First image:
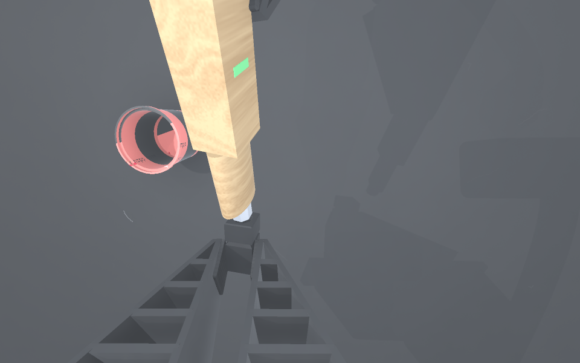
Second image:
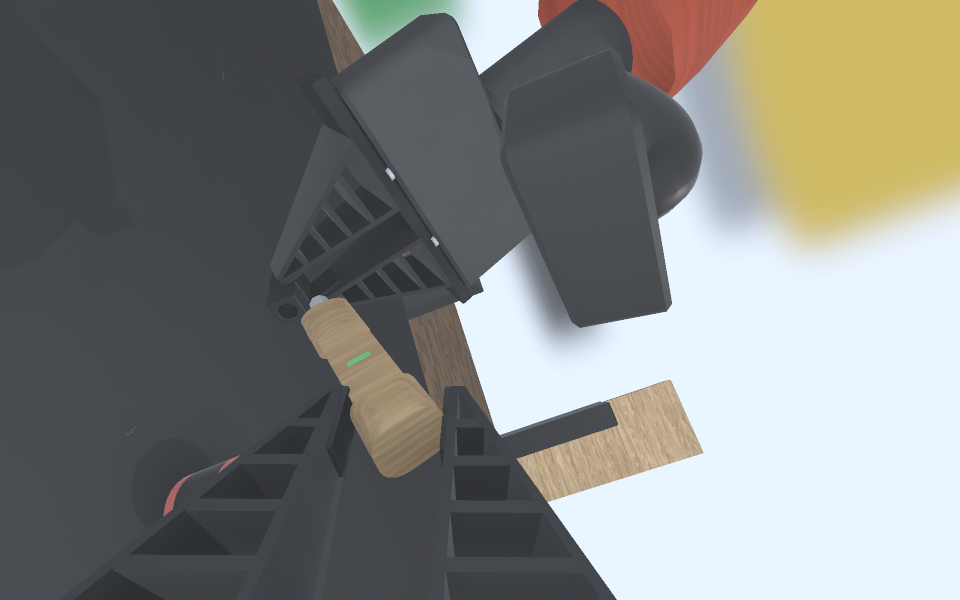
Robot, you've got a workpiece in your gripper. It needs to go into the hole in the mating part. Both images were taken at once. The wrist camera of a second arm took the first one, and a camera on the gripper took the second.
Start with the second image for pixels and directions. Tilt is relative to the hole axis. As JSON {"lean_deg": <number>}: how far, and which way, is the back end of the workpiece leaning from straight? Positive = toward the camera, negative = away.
{"lean_deg": 11}
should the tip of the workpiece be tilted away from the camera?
no
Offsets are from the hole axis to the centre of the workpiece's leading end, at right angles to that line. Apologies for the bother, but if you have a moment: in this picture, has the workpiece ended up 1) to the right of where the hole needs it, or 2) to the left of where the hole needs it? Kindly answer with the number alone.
1
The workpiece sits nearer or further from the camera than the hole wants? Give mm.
Nearer, 12.3 mm.
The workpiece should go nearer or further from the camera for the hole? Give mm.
Further, 12.3 mm.
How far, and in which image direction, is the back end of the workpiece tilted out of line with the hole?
15° to the right
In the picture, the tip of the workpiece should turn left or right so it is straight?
right
